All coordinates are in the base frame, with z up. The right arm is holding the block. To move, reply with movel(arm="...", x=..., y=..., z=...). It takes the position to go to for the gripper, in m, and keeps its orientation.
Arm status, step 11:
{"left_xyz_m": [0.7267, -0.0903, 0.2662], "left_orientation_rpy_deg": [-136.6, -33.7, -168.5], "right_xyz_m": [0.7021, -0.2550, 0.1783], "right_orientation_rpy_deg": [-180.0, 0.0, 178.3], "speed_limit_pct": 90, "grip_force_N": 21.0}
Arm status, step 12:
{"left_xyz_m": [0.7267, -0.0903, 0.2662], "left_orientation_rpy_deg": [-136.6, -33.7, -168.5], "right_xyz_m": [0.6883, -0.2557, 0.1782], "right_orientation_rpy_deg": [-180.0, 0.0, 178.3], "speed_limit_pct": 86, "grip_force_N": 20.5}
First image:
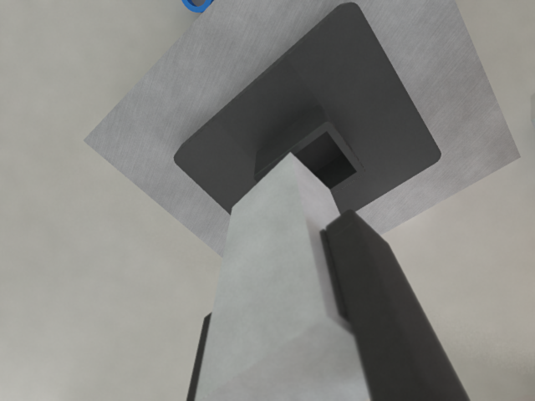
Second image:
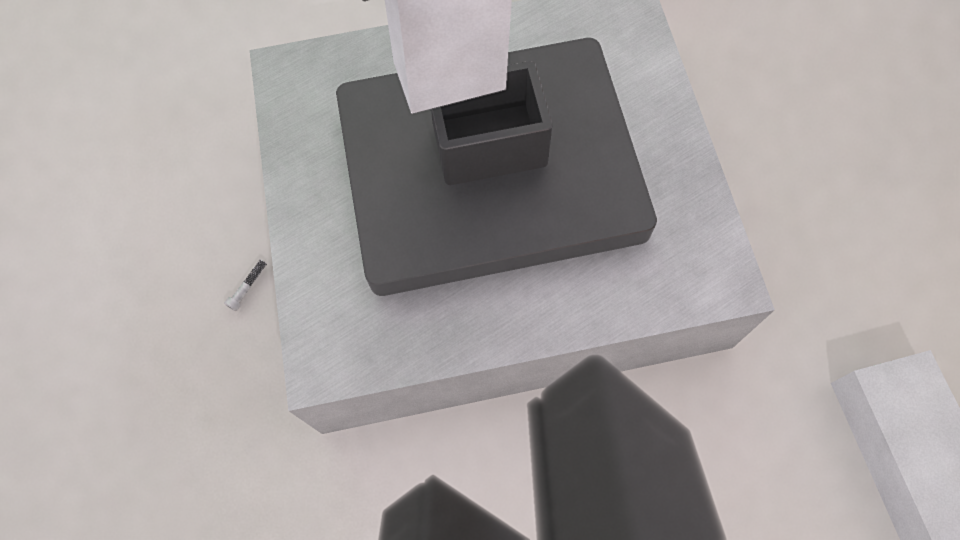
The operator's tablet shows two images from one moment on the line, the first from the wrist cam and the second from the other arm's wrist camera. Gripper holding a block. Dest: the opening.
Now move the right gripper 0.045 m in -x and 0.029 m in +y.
movel(arm="right", x=0.6433, y=-0.2267, z=0.1782)

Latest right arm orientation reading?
[-180.0, 0.0, 178.3]

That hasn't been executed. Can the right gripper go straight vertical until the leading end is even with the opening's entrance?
movel(arm="right", x=0.6883, y=-0.2557, z=0.1631)

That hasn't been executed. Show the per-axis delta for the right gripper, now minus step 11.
[-0.0138, -0.0007, -0.0001]
